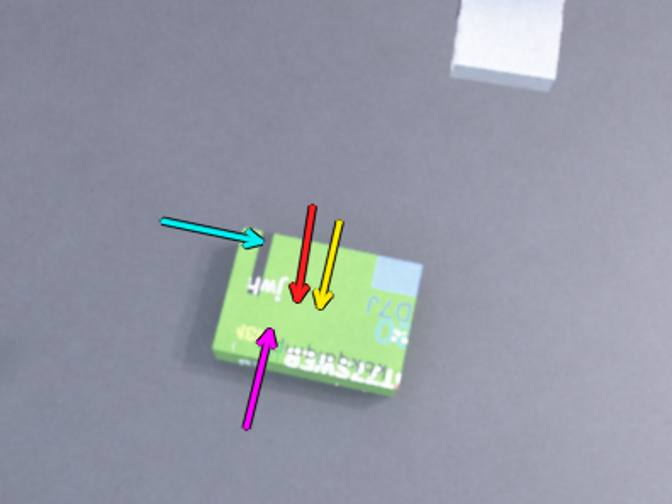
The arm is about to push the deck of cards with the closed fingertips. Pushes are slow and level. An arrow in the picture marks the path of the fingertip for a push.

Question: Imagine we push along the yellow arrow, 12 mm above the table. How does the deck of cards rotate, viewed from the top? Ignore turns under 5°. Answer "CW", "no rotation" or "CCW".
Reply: no rotation

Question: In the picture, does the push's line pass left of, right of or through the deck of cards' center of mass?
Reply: Through it

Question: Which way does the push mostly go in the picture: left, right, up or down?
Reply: down

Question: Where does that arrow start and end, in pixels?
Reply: From [339, 222] to [320, 306]
